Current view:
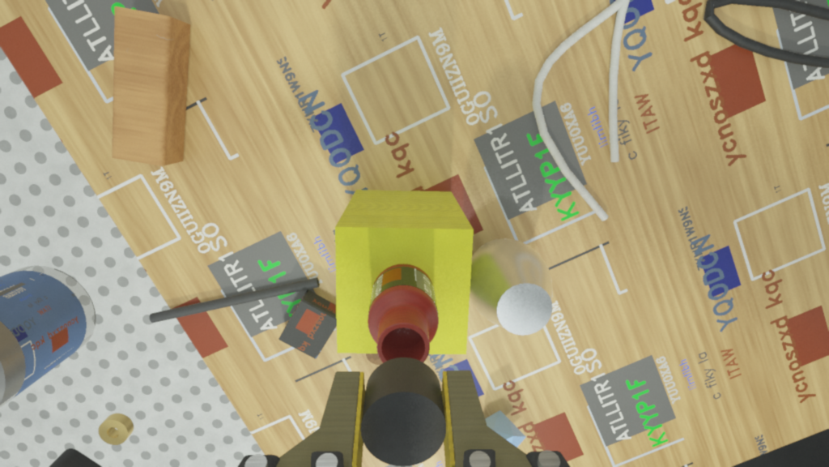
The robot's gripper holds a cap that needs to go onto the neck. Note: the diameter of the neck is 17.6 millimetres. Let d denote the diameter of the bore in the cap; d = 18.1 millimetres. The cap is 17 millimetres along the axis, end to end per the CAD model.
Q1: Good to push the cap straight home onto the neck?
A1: Yes. It's lined up and straight, so slide it straight on.
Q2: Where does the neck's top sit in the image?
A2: (403, 347)
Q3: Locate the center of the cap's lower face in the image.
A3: (403, 391)
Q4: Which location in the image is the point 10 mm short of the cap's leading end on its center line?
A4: (403, 412)
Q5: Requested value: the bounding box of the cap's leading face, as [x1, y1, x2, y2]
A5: [366, 357, 440, 423]
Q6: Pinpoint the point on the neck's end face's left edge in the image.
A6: (376, 348)
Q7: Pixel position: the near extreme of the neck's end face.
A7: (403, 323)
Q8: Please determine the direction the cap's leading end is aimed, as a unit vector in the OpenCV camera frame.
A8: [-0.02, -0.24, 0.97]
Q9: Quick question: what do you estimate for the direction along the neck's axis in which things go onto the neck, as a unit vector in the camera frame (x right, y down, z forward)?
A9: [-0.02, -0.25, 0.97]
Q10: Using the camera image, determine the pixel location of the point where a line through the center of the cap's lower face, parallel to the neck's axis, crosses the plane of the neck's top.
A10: (403, 347)
